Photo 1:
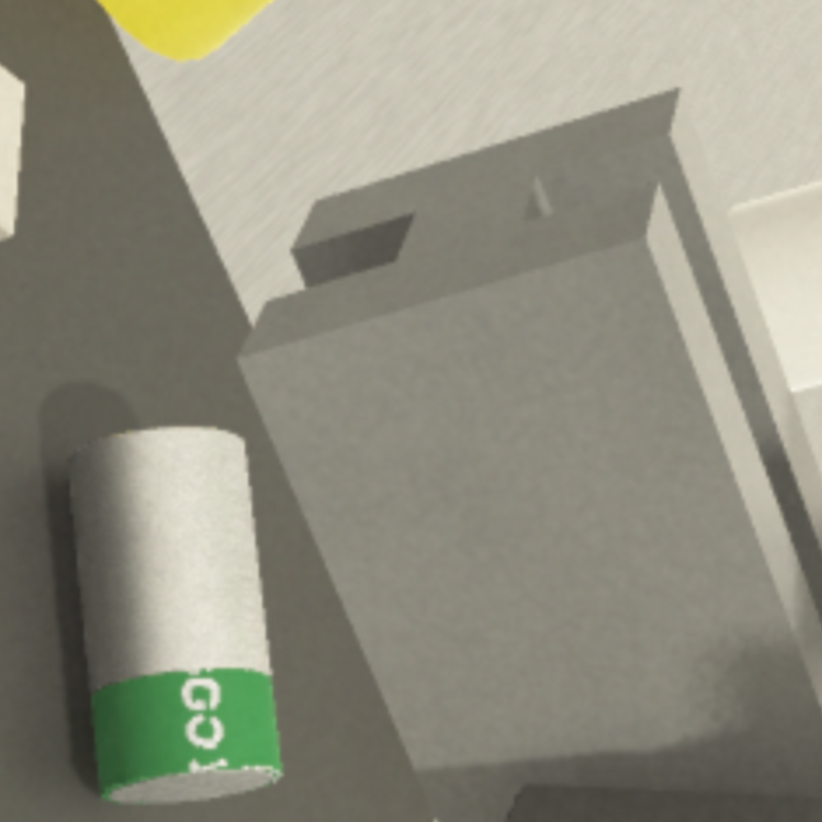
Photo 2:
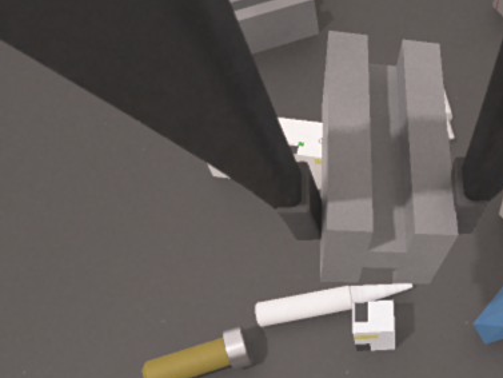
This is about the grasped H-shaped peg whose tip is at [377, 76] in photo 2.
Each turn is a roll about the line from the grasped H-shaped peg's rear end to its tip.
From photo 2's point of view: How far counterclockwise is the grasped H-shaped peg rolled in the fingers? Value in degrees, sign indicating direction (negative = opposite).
-10
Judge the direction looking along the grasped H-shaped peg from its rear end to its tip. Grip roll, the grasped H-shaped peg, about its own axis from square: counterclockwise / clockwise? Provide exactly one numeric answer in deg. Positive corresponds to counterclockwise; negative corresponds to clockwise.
-10
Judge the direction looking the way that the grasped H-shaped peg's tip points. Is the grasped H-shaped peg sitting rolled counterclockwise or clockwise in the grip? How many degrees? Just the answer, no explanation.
10 deg clockwise
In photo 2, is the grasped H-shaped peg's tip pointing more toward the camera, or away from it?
away
